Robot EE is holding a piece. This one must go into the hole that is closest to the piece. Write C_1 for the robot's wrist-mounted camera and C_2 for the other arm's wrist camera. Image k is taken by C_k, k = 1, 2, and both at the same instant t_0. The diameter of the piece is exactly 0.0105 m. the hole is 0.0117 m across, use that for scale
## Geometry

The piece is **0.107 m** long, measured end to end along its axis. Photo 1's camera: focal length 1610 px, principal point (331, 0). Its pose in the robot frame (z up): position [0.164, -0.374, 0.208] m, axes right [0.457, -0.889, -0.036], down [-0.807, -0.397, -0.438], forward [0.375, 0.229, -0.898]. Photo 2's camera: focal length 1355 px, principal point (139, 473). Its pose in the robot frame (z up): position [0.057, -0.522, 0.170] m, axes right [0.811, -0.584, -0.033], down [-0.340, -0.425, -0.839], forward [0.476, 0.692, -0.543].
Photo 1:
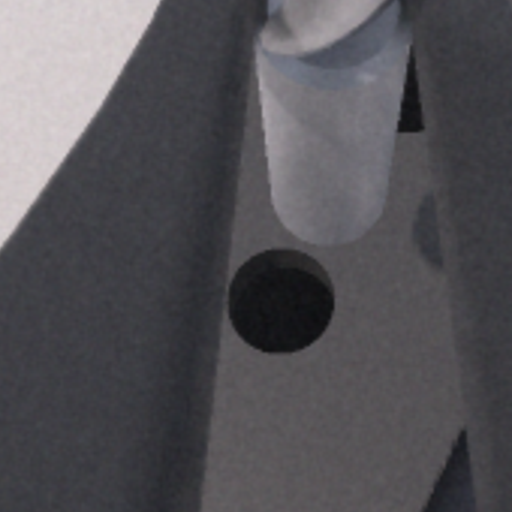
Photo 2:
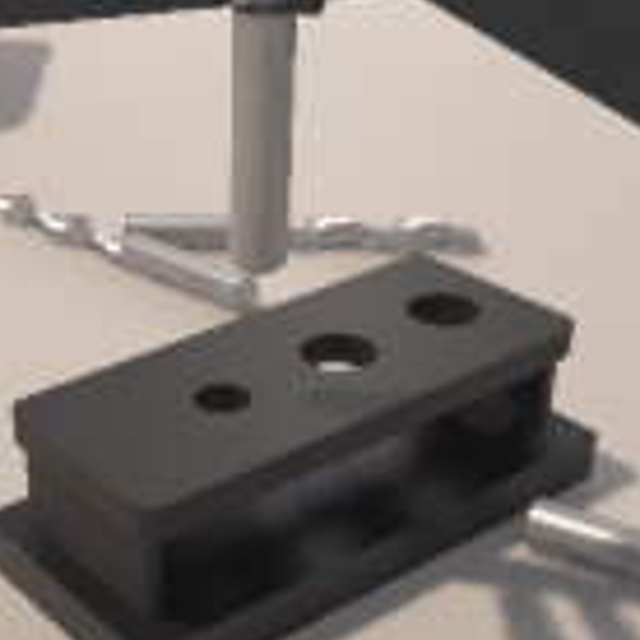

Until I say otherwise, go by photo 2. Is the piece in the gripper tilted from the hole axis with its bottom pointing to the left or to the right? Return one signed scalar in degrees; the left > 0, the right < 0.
0
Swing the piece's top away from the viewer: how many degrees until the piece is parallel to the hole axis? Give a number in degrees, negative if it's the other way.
6
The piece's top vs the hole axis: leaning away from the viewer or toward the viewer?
Toward
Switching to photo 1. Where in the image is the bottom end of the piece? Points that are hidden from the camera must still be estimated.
(328, 192)
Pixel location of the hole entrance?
(280, 300)
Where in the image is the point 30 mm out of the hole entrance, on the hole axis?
(259, 211)
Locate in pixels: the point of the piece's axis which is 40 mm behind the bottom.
(332, 49)
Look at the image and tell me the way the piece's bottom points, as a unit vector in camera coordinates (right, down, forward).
[-0.01, 0.36, 0.93]
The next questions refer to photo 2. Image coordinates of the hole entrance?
(222, 398)
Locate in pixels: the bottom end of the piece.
(258, 263)
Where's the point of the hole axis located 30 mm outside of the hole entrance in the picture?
(222, 255)
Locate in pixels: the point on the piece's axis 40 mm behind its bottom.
(263, 49)
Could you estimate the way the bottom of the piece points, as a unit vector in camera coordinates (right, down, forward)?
[0.03, 0.78, 0.62]
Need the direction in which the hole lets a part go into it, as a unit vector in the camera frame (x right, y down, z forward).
[0.03, 0.84, 0.54]
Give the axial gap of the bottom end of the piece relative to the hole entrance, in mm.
28.6 mm
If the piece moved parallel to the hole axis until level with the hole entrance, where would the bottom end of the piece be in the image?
(256, 399)
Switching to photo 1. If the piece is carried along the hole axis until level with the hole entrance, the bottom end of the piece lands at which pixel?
(338, 279)
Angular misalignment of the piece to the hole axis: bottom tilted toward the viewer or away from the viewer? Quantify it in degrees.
Away, 5 degrees
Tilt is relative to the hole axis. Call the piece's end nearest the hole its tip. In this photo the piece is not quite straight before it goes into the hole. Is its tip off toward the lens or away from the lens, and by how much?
Away from the lens, 5°
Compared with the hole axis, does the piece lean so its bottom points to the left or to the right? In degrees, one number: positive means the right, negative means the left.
-2
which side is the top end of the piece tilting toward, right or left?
right
